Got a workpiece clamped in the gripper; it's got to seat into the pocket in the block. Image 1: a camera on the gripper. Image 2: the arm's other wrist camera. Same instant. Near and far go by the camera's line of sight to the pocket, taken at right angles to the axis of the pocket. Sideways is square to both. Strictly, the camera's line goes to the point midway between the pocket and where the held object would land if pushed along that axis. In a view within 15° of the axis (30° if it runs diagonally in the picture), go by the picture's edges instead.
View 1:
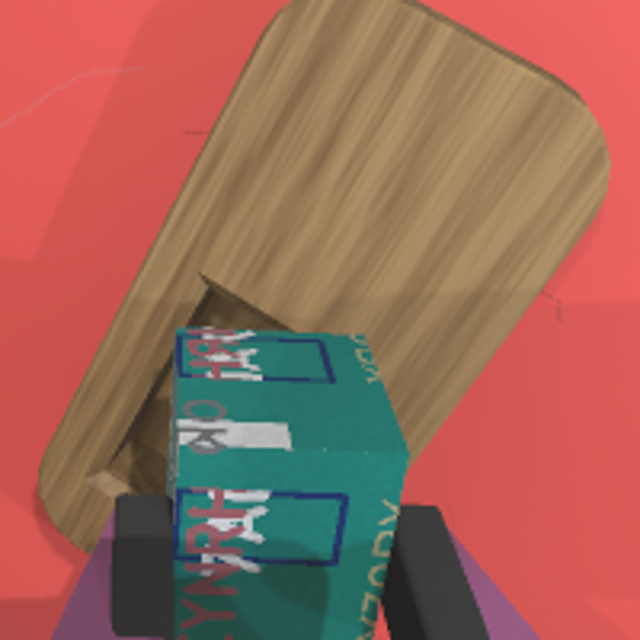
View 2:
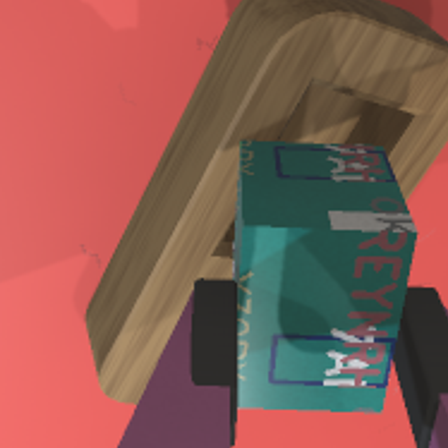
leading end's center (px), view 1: (257, 443)
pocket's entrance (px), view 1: (221, 435)
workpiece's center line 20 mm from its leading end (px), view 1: (274, 551)
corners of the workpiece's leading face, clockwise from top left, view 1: (175, 327), (364, 334), (330, 545), (163, 539)
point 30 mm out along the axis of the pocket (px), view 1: (146, 552)
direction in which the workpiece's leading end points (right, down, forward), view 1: [0.01, -0.45, 0.89]
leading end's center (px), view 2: (302, 228)
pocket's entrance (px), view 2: (323, 185)
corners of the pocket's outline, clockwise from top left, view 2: (316, 90), (422, 120), (328, 262), (225, 248)
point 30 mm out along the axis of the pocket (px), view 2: (412, 313)
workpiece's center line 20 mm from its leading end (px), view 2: (314, 308)
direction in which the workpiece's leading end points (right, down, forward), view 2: [0.01, -0.45, 0.89]
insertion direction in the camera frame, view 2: [-0.32, -0.55, 0.77]
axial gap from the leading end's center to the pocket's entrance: 6.1 mm
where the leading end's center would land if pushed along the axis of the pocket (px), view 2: (287, 205)
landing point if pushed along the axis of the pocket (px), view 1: (268, 423)
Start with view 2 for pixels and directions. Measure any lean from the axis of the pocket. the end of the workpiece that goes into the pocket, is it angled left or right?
right
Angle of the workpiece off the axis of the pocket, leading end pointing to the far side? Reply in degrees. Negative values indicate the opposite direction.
17
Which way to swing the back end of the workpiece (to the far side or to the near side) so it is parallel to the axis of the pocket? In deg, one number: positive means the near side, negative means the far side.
-17
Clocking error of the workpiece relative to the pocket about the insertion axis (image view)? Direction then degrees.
CCW 23 deg
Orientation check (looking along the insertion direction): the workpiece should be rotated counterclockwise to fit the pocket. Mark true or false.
False
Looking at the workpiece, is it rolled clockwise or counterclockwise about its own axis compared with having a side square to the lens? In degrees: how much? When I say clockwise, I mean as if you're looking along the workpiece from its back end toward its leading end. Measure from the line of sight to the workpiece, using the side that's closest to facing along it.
clockwise, 13°
